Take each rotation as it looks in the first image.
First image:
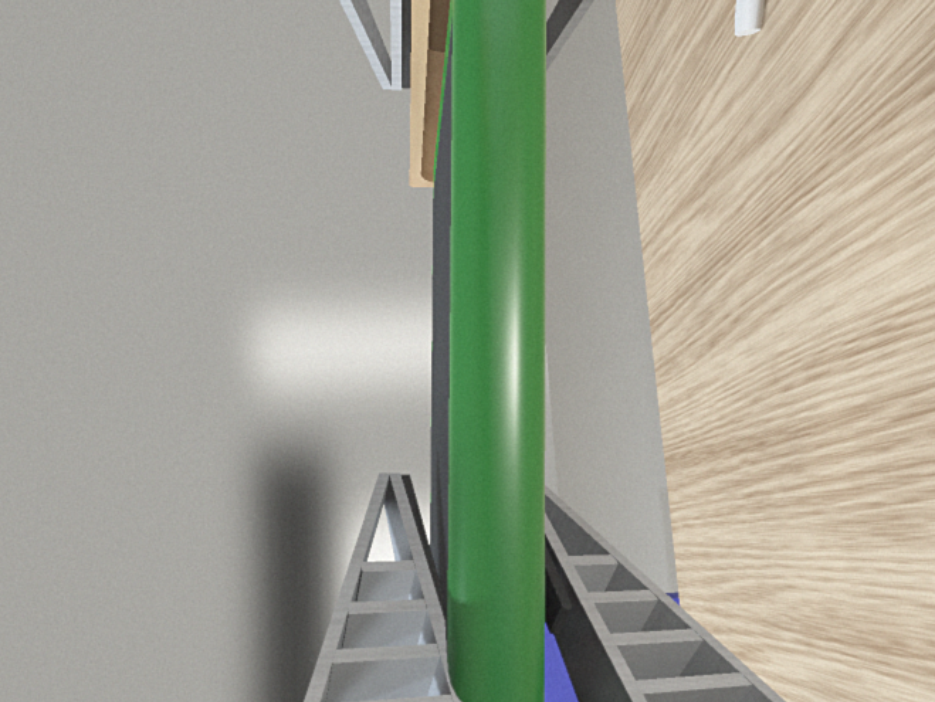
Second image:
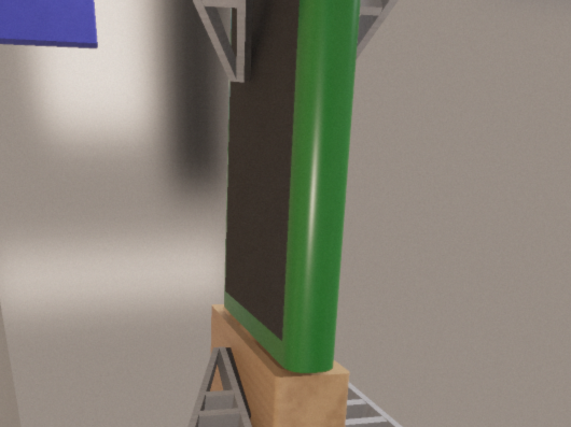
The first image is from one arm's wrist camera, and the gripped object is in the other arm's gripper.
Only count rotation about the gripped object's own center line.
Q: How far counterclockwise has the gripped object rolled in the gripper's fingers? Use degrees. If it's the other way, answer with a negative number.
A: 13.8
